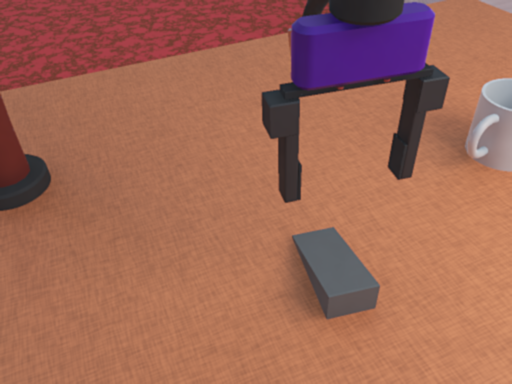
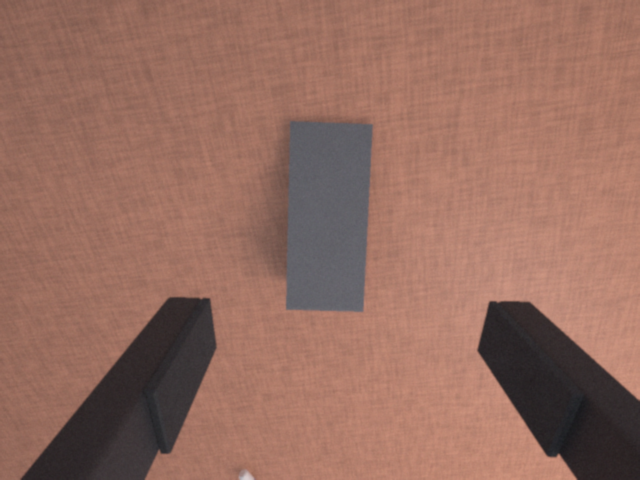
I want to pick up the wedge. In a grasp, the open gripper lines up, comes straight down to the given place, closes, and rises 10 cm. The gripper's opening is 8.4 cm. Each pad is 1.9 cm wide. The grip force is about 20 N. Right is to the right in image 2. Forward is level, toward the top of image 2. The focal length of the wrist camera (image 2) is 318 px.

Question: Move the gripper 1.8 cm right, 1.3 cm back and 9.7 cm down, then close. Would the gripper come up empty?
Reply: Yes.

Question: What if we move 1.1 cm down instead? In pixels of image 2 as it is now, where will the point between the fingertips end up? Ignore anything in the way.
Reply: (345, 304)

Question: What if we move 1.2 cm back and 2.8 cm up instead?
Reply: (356, 432)

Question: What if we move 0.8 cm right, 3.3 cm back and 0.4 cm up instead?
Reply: (370, 412)

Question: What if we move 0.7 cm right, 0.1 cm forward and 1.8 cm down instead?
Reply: (362, 292)

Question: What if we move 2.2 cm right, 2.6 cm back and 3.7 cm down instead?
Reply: (387, 321)

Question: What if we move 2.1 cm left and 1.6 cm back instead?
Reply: (284, 364)

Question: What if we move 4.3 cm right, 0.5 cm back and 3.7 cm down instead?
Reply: (441, 280)

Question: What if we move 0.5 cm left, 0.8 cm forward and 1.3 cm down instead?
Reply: (332, 282)
